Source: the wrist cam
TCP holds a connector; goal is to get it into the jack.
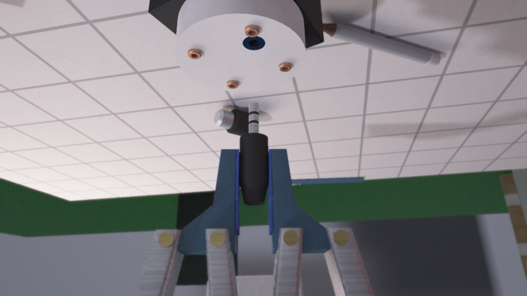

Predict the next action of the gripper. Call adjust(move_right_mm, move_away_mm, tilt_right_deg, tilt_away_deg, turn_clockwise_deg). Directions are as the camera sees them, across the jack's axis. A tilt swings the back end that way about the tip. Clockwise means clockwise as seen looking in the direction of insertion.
adjust(0.1, 0.2, 0, 0, 0)
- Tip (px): [253, 103]
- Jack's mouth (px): [253, 43]
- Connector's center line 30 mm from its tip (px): [254, 182]
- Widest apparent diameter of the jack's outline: 11 px
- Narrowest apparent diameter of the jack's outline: 7 px
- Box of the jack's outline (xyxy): [248, 39, 259, 46]
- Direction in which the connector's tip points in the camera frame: [-0.01, -0.93, 0.37]
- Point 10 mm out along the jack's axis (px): [254, 64]
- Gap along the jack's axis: 26.7 mm
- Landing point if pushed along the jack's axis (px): [253, 42]
